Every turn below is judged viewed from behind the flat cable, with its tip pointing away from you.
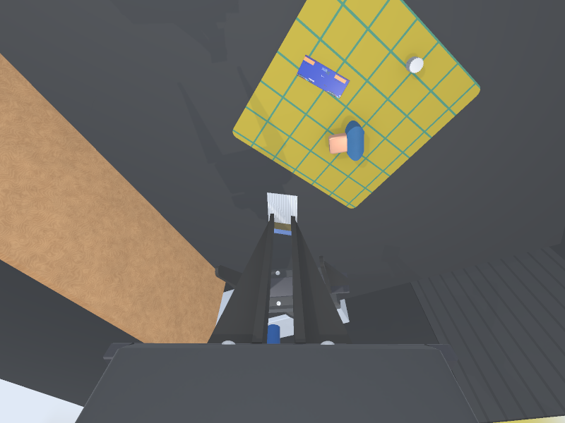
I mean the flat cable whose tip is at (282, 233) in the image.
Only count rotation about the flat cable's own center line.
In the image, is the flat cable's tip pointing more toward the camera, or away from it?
Away
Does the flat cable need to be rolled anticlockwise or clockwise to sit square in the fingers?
Anticlockwise
